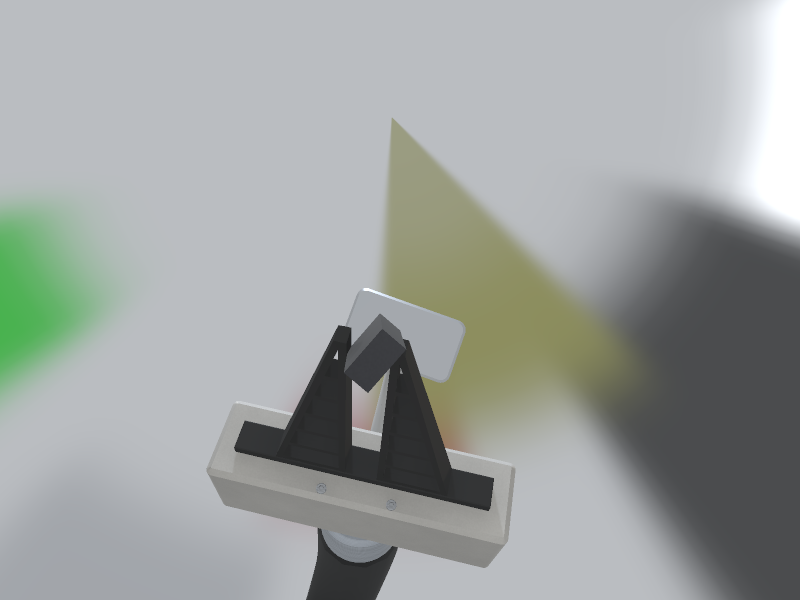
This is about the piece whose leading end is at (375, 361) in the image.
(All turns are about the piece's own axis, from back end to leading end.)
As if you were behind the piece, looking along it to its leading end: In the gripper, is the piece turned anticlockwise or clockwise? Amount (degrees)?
anticlockwise, 29°
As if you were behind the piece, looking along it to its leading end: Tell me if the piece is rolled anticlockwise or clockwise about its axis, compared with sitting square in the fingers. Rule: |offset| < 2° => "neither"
anticlockwise
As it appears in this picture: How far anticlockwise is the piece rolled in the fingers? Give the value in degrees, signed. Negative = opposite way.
-29
